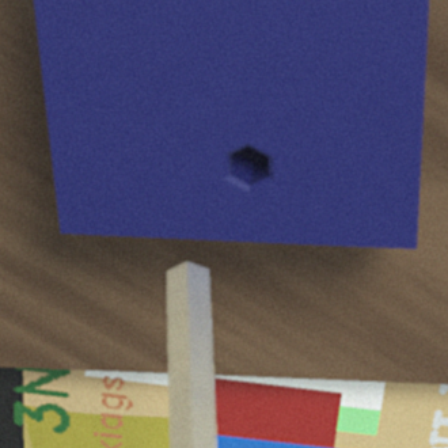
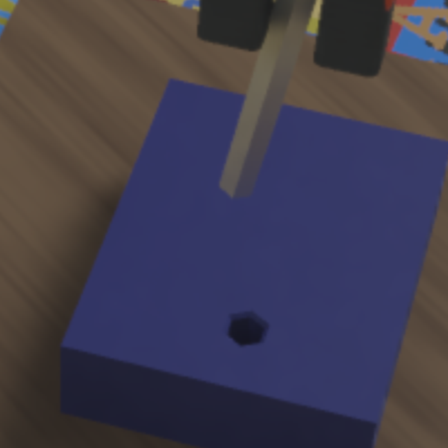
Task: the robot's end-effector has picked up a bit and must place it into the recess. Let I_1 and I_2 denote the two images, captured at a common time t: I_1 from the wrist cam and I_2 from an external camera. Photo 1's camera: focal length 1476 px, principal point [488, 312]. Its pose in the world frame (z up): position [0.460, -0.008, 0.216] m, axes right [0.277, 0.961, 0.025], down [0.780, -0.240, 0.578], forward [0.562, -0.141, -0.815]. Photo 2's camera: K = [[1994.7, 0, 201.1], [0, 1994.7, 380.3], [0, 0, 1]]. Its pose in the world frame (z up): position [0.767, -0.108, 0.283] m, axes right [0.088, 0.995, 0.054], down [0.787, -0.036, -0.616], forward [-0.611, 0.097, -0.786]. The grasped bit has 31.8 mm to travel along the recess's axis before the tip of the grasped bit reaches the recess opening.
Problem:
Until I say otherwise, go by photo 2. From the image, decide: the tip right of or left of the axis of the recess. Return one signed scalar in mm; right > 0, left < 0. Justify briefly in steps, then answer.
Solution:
Tip at [237, 184], recess at [245, 328]
Gap along the axis ≈ 31.8 mm
Pushed straight in, it lands at [224, 314]
Its miss has a component of 22.9 px left
Scale that way ≈ 5.93 px/mm
Offset = 22.9 / 5.93 = 3.9 mm
Answer: -3.9

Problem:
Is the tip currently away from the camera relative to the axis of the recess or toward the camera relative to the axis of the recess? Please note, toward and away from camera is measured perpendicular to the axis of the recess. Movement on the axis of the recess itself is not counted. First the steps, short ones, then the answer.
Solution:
Photo 2: tip at [237, 184], recess at [245, 328]
Photo 1: tip at [188, 276], recess at [248, 168]
Let g be the gap along the axis, d the offset away from photo 2's camera, and s the offset to the right in photo 2
s ≈ -3.9 mm
In photo 2 it looks 22.4 mm out along the axis: 0.64 g + 0.77 d + 0.01 s = 22.4
In photo 1 it looks 15.3 mm out along the axis: 0.51 g - 0.8 d - 0.32 s = 15.3
Solving: g = 31.8 mm, d = 2.7 mm
Answer: Away

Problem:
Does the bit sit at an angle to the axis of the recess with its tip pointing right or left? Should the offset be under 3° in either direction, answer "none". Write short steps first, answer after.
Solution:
Tip at [237, 184]
30 mm back along its center line: [271, 75]
If it were straight, that would be at [251, 40]
The difference has a component of 24.1 px right
At about 6.95 px/mm, that's 24.1 / 6.95 = 3.5 mm
Its rear end leans asin(3.5 / 30) = 7° that way, so its tip points left
Answer: Left

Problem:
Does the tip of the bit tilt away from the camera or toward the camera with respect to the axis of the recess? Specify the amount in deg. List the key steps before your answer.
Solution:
If it were straight, the bit would be seen about 44° from end-on
It's seen about 33° from end-on
Its rear end leans 44 - 33 = 11° toward the camera, so its tip points away from the camera
Answer: Away, 11°

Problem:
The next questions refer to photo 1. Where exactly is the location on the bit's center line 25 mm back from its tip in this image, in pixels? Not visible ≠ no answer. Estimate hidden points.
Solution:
[193, 425]

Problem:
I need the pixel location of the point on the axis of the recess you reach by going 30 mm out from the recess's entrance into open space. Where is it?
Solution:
[223, 282]

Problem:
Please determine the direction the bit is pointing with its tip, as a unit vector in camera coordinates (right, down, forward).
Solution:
[-0.16, -0.72, 0.68]

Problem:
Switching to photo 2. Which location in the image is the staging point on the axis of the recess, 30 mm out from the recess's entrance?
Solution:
[259, 206]

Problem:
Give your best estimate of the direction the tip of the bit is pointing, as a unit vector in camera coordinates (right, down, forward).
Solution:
[-0.15, 0.43, 0.89]

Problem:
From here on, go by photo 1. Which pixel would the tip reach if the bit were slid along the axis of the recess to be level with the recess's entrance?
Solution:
[219, 155]
